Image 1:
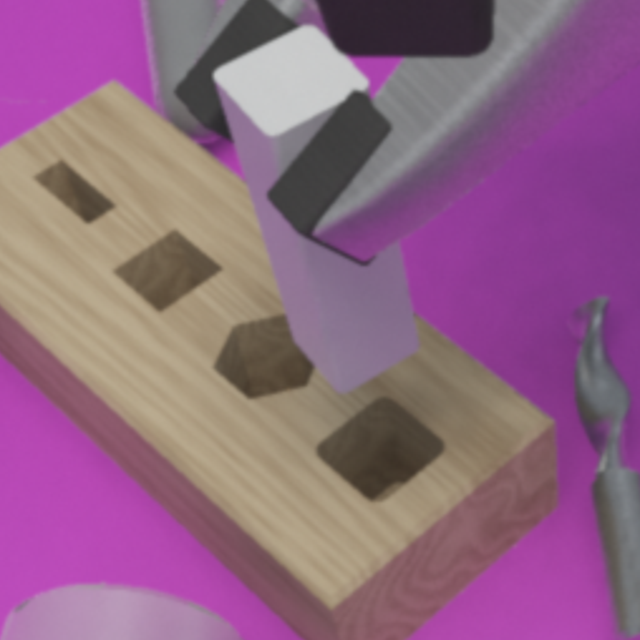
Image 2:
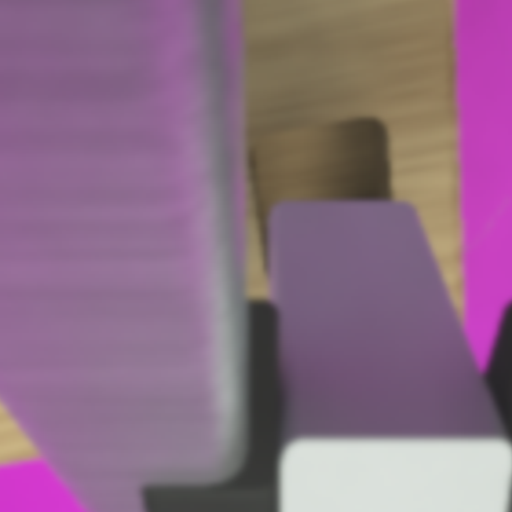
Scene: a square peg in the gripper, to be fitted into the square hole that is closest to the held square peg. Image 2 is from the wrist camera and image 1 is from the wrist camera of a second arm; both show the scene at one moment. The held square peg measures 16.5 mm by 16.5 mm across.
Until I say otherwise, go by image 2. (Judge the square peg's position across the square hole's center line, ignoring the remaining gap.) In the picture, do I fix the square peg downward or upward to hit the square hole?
Fix it upward in the picture.
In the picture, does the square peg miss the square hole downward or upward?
It misses downward in the picture.
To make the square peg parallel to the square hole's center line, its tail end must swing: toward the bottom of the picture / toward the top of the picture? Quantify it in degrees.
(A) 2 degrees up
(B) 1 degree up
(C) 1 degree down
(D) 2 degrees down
A
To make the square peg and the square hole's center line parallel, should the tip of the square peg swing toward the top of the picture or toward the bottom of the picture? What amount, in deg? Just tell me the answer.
2 degrees down
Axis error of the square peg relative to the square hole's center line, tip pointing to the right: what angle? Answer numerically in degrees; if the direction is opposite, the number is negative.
0
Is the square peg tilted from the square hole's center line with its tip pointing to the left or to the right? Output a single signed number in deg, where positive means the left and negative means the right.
0
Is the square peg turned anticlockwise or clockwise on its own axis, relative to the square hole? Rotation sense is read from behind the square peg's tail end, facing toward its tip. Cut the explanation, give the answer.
Clockwise
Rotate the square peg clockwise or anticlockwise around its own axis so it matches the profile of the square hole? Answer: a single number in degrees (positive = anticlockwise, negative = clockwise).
9
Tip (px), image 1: (356, 341)
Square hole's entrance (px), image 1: (380, 448)
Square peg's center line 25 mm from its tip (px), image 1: (332, 246)
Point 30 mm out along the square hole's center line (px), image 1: (361, 349)
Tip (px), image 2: (340, 282)
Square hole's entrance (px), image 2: (324, 205)
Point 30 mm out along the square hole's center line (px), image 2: (336, 265)
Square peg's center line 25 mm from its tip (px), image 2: (356, 364)
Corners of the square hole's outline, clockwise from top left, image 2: (245, 139), (387, 112), (397, 267), (267, 290)
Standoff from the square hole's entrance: 33 mm
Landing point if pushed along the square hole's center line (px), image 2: (326, 212)
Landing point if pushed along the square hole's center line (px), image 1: (377, 452)
